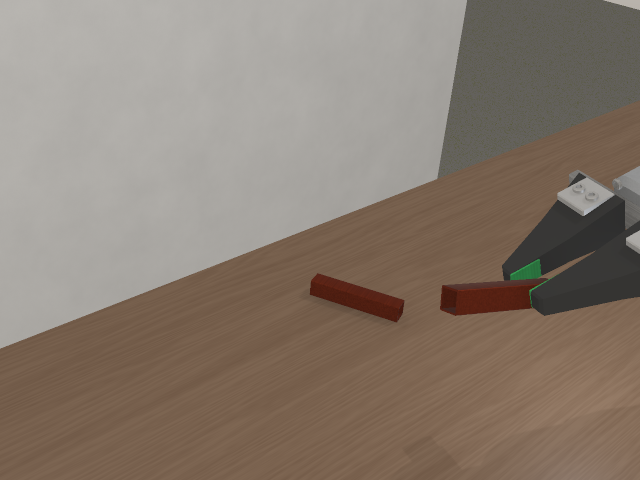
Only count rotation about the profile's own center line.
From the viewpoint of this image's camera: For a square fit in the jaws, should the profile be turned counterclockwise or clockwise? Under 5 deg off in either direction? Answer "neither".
Clockwise
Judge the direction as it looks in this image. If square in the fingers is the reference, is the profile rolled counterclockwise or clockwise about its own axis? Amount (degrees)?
Counterclockwise, 19 deg
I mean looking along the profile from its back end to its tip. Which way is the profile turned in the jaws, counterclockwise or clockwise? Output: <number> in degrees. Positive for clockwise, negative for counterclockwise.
19
